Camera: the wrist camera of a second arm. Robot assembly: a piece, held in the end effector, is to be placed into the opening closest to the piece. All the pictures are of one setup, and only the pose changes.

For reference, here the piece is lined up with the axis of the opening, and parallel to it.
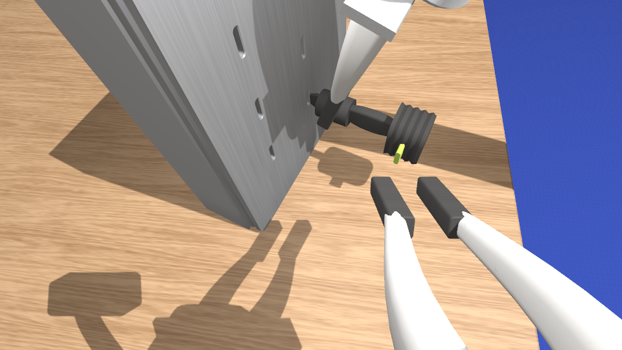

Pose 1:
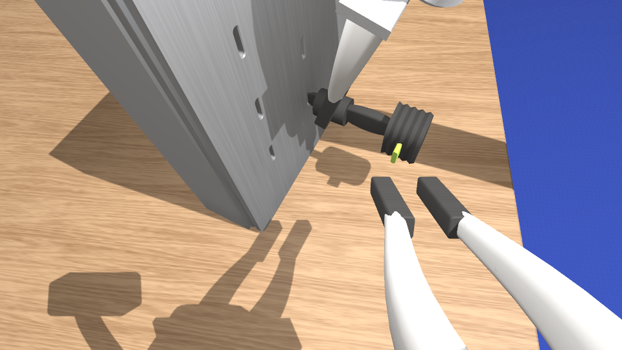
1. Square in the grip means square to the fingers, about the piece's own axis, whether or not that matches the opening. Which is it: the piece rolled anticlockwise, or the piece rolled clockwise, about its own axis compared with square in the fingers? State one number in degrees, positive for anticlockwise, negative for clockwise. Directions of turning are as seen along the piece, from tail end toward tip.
0
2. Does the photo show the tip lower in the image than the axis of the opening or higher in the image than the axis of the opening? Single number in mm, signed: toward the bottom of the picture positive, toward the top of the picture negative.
0.1
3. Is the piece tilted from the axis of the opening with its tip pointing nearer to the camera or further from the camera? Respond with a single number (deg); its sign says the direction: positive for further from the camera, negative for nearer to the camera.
0
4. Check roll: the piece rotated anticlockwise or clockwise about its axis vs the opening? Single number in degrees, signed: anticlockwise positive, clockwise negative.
0
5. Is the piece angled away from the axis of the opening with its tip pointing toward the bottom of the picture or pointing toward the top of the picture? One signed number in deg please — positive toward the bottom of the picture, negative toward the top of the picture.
0
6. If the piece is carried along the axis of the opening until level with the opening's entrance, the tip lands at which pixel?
[308, 97]

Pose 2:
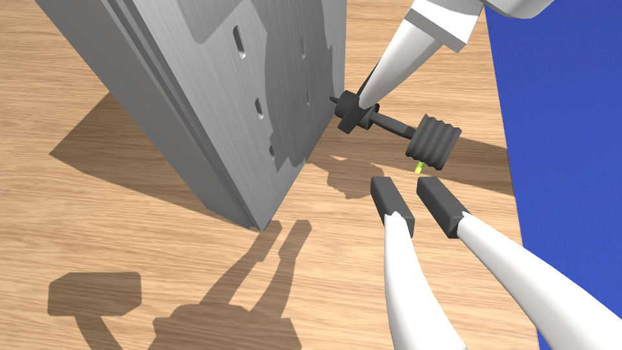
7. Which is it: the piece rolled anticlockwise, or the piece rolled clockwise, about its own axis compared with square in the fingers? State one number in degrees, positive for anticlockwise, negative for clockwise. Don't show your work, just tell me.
30
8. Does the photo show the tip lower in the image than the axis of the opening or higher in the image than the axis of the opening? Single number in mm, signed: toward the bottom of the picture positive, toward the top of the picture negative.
-5.0
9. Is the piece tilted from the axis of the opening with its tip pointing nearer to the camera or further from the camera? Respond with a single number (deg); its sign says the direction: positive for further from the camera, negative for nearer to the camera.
3
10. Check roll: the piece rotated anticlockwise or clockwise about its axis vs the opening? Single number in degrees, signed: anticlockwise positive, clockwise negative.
30
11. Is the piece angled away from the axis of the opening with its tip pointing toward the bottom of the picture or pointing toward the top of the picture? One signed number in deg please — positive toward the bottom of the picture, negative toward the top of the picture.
-4
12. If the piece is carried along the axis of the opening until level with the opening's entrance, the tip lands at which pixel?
[308, 90]

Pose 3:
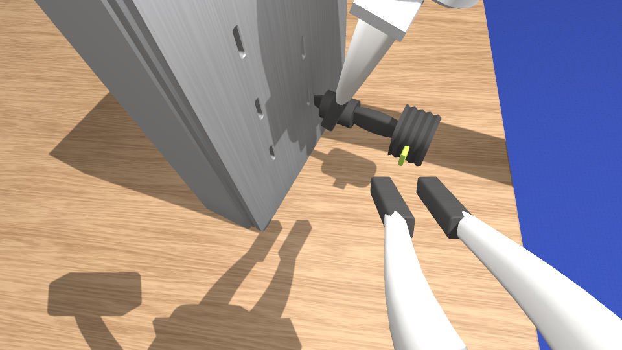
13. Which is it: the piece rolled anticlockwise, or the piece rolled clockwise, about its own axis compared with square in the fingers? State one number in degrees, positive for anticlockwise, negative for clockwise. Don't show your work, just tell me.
1
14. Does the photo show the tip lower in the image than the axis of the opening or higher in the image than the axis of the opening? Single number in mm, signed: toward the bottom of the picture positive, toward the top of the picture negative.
0.0
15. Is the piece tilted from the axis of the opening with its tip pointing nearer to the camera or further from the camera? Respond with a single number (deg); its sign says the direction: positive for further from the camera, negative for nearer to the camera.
0
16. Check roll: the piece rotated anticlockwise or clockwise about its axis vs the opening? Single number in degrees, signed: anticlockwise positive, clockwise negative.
0
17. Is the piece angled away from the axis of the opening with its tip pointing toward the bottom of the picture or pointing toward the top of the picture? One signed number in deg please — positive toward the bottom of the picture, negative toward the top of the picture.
0
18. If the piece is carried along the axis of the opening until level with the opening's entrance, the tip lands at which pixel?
[308, 97]

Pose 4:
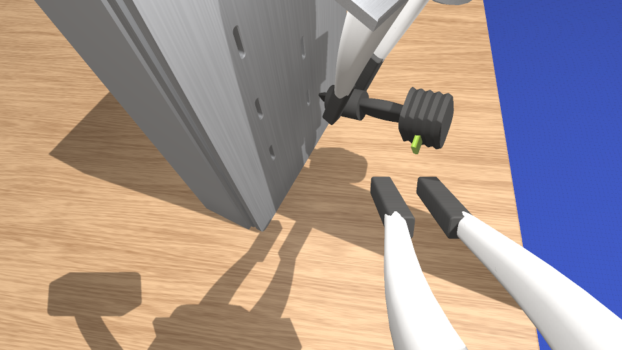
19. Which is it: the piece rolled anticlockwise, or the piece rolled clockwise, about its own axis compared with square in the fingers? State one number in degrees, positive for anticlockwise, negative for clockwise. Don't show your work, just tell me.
21
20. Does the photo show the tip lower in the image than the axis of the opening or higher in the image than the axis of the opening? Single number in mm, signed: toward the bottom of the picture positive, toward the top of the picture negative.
-3.7
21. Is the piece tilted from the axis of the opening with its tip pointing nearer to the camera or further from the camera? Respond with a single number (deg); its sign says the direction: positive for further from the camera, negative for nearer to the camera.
10
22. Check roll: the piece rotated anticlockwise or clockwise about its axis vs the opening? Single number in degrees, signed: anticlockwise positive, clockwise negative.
18
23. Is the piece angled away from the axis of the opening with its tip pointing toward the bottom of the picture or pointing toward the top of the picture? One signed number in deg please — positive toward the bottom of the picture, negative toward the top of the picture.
7
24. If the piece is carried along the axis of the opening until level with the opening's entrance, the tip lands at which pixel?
[307, 92]

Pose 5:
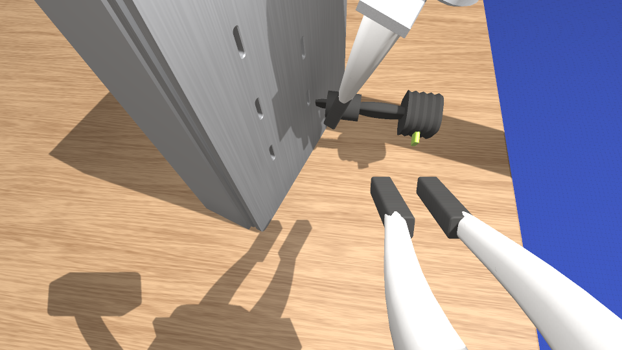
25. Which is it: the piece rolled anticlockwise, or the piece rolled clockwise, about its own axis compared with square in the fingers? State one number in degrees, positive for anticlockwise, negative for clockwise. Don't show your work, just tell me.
21
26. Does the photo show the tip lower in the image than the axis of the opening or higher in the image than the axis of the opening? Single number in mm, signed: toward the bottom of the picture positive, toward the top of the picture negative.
1.6
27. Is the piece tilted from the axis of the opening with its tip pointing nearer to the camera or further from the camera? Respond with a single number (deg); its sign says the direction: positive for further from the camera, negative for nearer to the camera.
-14
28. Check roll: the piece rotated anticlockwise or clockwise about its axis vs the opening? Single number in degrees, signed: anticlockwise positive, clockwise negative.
21
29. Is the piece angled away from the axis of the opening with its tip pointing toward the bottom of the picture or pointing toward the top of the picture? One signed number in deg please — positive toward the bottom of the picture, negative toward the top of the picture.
13
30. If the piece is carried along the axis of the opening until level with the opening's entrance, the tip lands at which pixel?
[308, 100]

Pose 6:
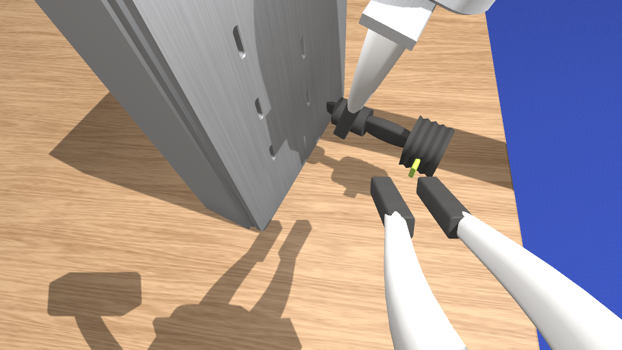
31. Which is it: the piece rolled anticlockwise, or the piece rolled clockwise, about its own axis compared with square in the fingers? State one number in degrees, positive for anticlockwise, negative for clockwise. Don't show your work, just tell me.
4
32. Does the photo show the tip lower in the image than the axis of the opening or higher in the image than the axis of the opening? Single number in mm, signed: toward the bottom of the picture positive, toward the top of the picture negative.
1.3
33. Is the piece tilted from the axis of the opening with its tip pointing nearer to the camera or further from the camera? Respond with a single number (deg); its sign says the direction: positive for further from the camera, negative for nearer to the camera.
2
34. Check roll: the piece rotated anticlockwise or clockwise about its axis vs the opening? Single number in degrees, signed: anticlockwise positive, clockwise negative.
4
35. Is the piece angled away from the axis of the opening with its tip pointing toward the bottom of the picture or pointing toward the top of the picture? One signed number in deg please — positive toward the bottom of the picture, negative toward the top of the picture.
-2
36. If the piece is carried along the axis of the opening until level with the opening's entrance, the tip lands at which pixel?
[308, 99]

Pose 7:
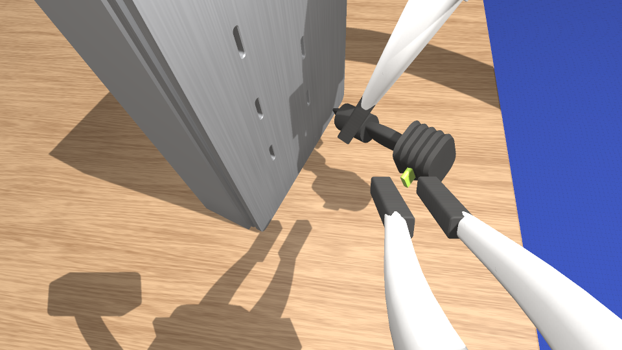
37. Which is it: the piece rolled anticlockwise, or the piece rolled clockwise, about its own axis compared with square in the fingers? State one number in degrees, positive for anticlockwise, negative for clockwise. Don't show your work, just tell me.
24
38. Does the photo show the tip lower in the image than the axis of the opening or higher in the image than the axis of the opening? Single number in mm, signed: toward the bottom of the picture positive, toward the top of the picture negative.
3.6
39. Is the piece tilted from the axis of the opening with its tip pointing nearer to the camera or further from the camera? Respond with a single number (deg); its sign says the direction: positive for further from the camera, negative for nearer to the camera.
21
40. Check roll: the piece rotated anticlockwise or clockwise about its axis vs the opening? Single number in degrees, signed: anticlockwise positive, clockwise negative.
11
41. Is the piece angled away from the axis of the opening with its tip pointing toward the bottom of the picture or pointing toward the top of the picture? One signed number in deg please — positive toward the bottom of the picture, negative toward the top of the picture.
-4
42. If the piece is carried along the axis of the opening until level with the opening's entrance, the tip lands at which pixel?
[308, 103]
